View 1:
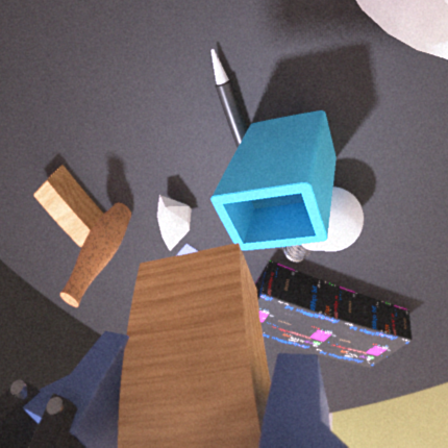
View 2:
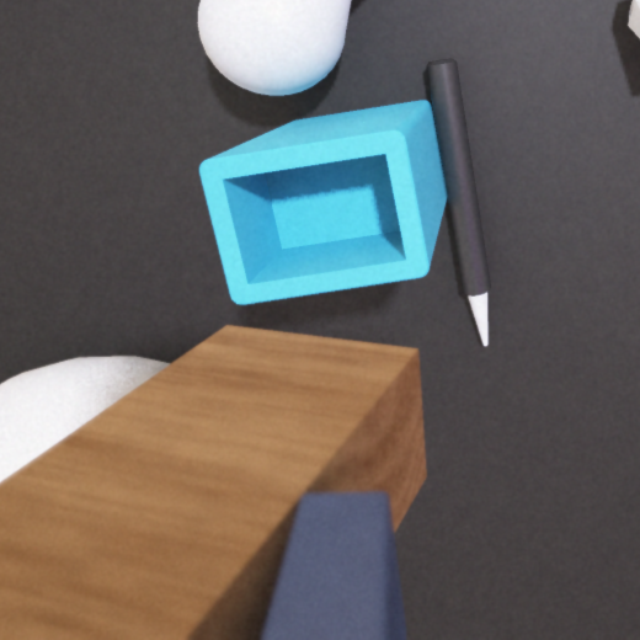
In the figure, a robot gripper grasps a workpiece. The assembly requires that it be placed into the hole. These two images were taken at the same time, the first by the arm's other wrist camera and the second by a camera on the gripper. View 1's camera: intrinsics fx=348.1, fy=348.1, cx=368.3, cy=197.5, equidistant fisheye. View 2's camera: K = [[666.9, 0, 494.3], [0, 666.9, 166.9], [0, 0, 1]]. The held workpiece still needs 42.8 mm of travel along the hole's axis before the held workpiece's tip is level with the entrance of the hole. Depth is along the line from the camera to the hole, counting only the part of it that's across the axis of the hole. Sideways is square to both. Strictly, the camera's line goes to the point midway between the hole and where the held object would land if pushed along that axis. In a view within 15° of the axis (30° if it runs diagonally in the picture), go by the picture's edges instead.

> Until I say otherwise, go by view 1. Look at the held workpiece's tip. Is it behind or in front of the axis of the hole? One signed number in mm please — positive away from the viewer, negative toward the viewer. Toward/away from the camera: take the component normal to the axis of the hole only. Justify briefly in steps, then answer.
View 1: tip at [199, 276], hole at [269, 220]
View 2: tip at [326, 397], hole at [315, 220]
Let g be the gap along the axis, d the offset away from view 1's camera, and s the offset to the right in view 1
s ≈ -17.6 mm
In view 1 it looks 22.8 mm out along the axis: 0.7 g + 0.71 d + 0.06 s = 22.8
In view 2 it looks 18.7 mm out along the axis: 0.36 g - 0.89 d + 0.27 s = 18.7
Solving: g = 43.1 mm, d = -8.9 mm
=> -8.9
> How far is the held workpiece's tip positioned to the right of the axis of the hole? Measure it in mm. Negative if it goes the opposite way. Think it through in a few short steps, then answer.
Tip at [199, 276], hole at [269, 220]
Gap along the axis ≈ 42.8 mm
Pushed straight in, it lands at [234, 190]
Its miss has a component of 43.2 px to the left
Scale that way ≈ 2.46 px/mm
Offset = 43.2 / 2.46 = 17.6 mm
=> -17.6
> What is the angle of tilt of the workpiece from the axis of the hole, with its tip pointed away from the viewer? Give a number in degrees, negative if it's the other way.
10
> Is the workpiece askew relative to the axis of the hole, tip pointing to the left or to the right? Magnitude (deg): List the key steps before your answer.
Tip at [199, 276]
50 mm back along its center line: [203, 435]
If it were straight, that would be at [151, 434]
The difference has a component of 52.2 px to the right
At about 4.35 px/mm, that's 52.2 / 4.35 = 12.0 mm
Its back end leans asin(12.0 / 50) = 14° that way, so its tip points to the left
=> Left, 14°
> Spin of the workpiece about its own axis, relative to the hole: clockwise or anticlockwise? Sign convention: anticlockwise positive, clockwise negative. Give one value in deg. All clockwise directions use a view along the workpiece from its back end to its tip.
-8
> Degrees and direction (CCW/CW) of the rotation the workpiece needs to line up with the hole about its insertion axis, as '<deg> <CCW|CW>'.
8 CCW
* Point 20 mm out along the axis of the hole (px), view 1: [259, 256]
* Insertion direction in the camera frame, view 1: [-0.02, -0.63, 0.78]
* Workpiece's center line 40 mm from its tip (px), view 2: [112, 626]
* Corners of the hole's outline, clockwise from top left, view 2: [222, 179], [385, 153], [406, 260], [247, 284]
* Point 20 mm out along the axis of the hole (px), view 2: [287, 250]
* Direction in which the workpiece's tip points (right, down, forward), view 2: [0.28, -0.23, 0.93]
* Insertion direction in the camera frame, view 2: [-0.01, -0.20, 0.98]
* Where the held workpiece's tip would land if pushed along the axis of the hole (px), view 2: [374, 290]
